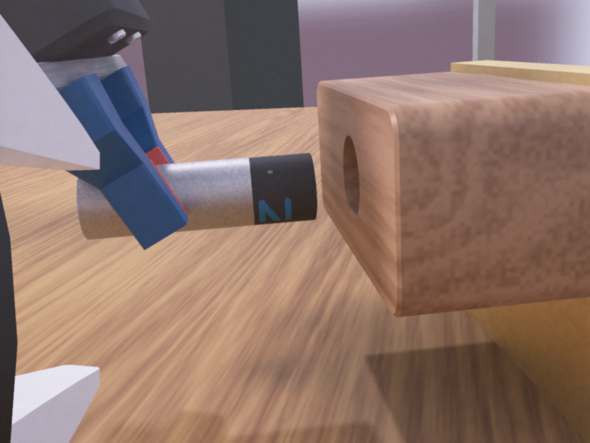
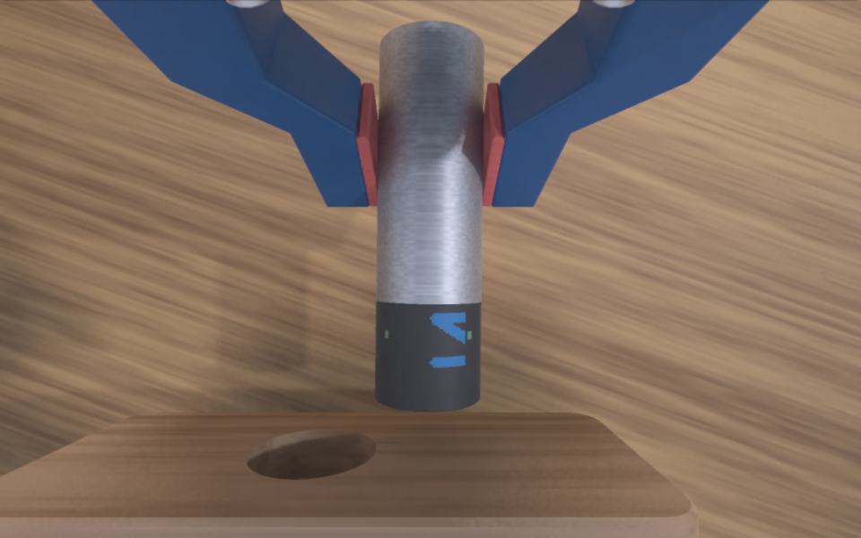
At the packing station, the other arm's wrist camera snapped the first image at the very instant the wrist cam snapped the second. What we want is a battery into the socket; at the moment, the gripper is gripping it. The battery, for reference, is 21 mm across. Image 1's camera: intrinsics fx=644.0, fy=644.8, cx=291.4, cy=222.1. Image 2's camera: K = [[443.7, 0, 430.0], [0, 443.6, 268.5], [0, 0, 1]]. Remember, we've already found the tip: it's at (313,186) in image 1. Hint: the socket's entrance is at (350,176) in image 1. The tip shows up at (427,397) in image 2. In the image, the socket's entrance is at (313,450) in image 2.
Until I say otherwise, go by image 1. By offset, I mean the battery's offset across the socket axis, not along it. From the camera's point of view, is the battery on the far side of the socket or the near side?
The far side
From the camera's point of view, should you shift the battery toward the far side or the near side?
The near side
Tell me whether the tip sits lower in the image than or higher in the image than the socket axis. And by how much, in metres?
0.0018 m lower
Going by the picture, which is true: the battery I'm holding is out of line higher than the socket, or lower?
lower
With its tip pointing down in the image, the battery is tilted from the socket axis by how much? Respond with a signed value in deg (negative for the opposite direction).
0
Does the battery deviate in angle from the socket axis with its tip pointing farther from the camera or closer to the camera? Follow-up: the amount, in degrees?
1° closer
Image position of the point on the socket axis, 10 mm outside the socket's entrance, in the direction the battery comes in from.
(315,179)
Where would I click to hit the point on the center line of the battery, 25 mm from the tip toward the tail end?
(232,193)
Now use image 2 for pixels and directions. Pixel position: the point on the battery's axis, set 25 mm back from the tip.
(429,271)
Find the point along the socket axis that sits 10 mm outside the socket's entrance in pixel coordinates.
(313,396)
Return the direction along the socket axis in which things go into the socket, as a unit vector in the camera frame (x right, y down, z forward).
[0.00, 1.00, -0.01]
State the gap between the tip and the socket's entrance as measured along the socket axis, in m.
0.0081
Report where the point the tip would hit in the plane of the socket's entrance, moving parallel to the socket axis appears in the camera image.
(427,437)
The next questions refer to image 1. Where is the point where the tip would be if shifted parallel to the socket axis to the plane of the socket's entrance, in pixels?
(338,184)
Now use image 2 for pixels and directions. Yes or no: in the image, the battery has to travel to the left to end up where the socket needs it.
Yes
